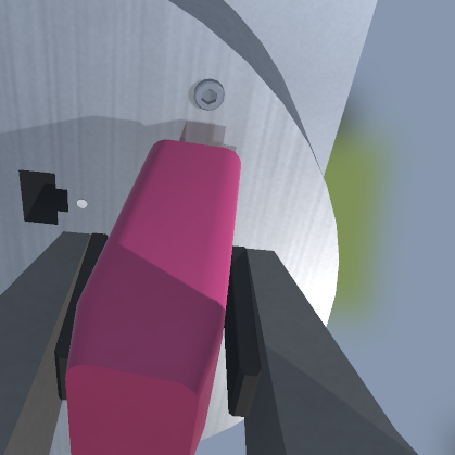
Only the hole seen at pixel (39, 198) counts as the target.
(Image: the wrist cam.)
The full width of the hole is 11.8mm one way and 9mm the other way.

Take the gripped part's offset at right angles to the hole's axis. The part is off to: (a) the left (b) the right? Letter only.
b

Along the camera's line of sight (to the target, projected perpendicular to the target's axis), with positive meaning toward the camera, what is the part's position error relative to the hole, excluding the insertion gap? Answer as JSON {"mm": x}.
{"mm": 20.4}

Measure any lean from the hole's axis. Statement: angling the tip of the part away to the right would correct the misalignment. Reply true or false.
false

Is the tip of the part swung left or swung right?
It's swung right.
